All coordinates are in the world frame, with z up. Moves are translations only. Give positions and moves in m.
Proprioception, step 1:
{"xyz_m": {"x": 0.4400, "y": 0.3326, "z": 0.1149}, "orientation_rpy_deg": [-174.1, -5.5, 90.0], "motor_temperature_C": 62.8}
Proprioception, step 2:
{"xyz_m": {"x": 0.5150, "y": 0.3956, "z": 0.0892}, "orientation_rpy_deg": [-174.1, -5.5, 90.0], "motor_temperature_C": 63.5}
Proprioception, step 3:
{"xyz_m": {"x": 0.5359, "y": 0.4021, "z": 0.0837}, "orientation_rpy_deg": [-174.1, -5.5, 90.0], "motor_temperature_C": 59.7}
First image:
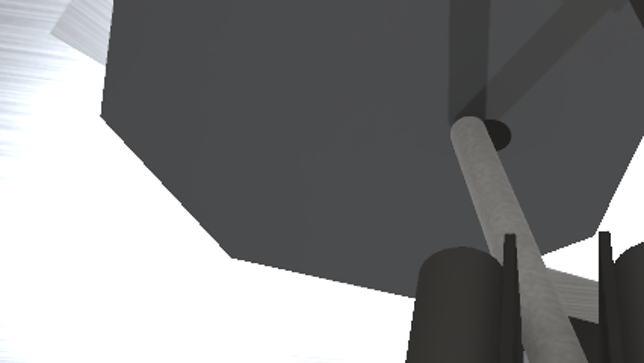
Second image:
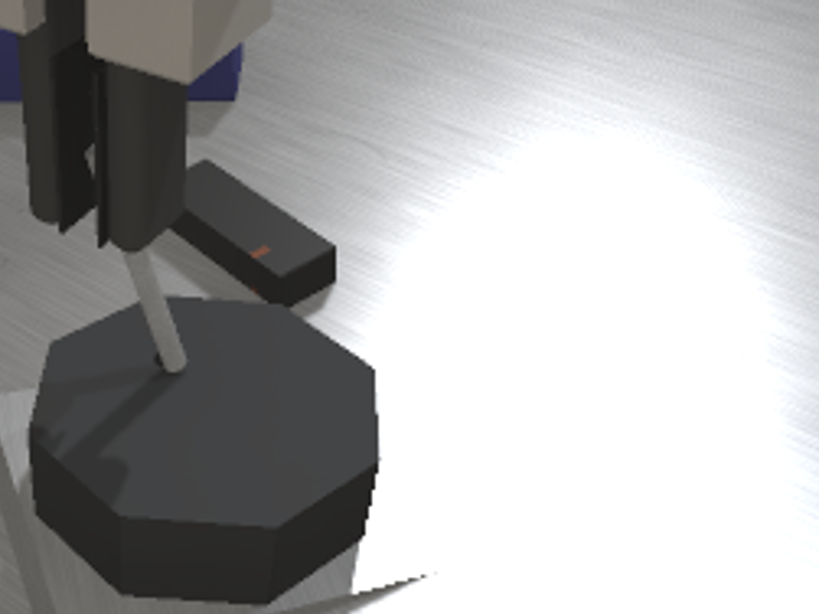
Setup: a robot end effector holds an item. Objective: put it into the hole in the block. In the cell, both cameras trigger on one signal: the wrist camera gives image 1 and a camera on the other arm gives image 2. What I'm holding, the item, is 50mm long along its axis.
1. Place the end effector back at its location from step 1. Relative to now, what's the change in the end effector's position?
{"x": -0.0959, "y": -0.0695, "z": 0.0312}
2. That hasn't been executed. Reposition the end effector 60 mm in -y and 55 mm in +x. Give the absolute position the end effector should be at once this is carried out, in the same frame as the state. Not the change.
{"x": 0.5909, "y": 0.3421, "z": 0.0837}
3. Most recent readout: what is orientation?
[-174.1, -5.5, 90.0]
